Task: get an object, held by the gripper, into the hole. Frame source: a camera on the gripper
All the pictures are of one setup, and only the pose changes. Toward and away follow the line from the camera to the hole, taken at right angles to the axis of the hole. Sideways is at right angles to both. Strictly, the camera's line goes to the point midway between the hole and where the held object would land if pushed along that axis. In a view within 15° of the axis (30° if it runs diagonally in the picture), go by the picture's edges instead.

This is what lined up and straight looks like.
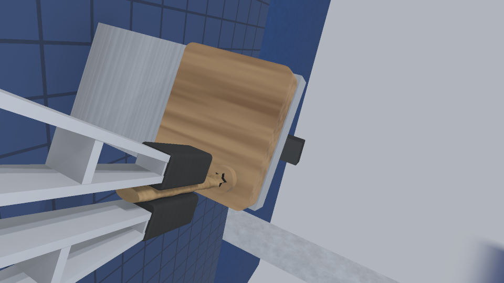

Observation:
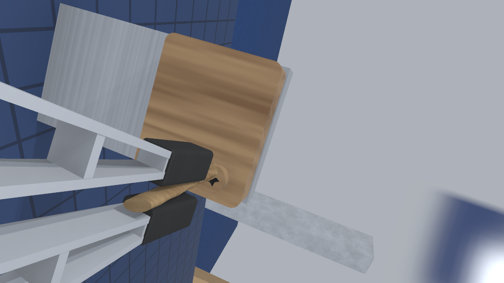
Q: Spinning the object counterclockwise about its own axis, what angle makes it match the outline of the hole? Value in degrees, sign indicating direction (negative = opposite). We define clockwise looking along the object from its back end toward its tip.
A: -20
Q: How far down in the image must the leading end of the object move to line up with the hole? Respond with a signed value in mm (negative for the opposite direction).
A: 3.0
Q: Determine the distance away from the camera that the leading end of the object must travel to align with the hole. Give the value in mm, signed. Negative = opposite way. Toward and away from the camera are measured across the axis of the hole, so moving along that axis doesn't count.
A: 2.9
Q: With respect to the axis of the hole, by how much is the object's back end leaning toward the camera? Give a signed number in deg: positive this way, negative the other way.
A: 0
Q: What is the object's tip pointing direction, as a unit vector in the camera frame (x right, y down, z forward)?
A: [0.24, -0.07, 0.97]

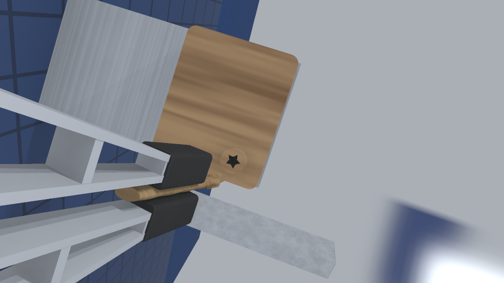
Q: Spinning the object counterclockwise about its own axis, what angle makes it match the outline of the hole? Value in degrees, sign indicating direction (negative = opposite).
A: -10
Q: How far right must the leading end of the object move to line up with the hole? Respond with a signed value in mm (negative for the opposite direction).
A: 4.7
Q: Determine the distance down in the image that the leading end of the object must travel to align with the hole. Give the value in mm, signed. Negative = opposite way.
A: -7.1
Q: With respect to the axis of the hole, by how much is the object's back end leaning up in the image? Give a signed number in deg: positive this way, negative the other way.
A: 5
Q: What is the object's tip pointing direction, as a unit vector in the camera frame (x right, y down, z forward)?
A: [0.33, 0.06, 0.94]

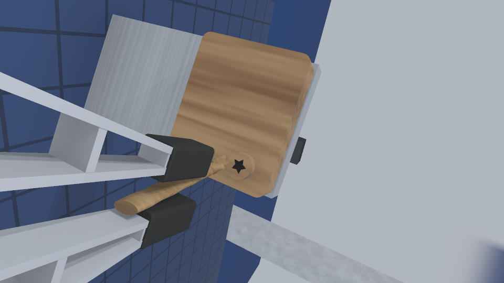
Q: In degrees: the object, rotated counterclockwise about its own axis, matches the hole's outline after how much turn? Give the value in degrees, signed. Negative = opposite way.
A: -14
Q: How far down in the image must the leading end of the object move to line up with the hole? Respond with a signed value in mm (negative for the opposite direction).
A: 2.2
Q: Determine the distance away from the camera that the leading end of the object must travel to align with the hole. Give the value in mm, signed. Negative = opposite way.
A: -4.8
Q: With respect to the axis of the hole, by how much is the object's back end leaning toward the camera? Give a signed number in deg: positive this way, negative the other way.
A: -5
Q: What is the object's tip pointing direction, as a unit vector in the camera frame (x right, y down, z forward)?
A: [0.39, -0.16, 0.91]

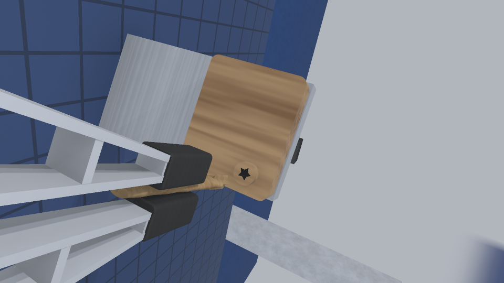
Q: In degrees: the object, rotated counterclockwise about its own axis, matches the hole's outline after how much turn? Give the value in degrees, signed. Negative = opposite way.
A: 1
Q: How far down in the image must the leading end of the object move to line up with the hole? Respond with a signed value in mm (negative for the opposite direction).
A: -1.8
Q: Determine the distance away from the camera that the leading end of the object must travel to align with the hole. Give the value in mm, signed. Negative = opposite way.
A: -0.7
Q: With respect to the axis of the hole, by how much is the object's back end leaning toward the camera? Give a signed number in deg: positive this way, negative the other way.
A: -7
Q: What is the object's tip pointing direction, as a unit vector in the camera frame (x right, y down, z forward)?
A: [0.43, 0.08, 0.90]

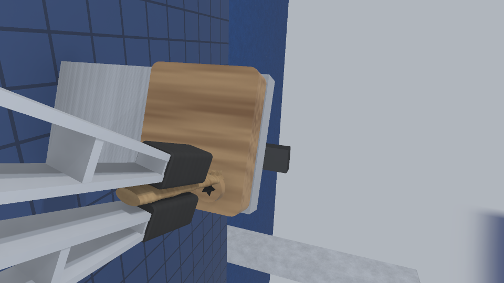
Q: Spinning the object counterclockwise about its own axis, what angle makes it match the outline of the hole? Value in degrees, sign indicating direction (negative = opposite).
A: 12
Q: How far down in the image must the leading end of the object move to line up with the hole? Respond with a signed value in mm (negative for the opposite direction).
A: 4.4
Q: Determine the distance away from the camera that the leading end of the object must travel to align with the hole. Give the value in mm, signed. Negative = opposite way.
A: 6.0
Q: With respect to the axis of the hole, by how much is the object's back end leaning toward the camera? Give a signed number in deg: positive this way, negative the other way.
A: -3
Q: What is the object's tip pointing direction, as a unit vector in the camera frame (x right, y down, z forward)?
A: [0.33, 0.01, 0.95]

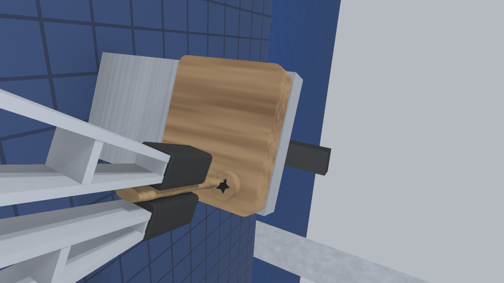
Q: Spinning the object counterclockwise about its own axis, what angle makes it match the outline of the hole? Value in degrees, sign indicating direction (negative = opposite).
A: 5
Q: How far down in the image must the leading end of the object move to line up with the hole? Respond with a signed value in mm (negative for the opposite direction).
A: 2.9
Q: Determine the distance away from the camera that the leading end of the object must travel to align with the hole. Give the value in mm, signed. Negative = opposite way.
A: -1.7
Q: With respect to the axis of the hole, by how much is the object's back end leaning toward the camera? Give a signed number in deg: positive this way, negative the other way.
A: 5
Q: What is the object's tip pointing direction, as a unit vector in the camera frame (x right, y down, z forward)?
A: [0.33, 0.06, 0.94]

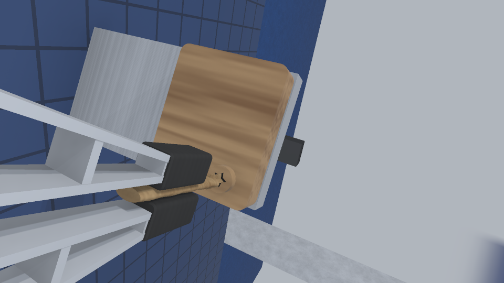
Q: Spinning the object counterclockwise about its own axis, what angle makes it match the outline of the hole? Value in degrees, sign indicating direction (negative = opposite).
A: 0
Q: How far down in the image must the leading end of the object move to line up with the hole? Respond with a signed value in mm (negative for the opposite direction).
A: -0.2
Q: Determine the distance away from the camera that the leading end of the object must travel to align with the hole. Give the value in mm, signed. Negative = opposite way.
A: 0.0
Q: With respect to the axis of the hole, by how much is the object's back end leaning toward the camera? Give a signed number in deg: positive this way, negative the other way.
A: 1
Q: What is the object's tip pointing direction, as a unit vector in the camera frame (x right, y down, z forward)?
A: [0.32, 0.06, 0.95]
